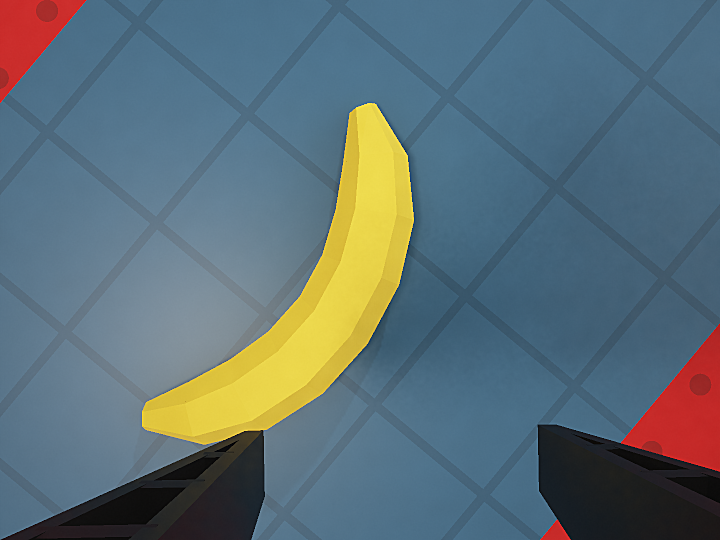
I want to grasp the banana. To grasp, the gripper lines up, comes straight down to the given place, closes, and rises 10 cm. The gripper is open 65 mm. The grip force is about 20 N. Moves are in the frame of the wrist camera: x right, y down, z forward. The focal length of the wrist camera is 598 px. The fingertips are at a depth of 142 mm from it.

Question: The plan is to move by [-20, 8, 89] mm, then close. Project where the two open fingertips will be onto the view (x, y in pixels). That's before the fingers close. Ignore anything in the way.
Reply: [250, 409] and [418, 406]

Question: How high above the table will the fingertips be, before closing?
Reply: 8 mm

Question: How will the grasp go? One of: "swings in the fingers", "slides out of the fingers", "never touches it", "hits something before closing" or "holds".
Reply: hits something before closing

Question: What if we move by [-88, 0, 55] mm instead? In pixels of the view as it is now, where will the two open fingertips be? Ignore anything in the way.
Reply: [21, 409] and [219, 405]

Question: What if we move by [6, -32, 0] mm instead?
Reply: [289, 329] and [563, 324]

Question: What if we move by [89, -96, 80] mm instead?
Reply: [537, 134] and [712, 131]
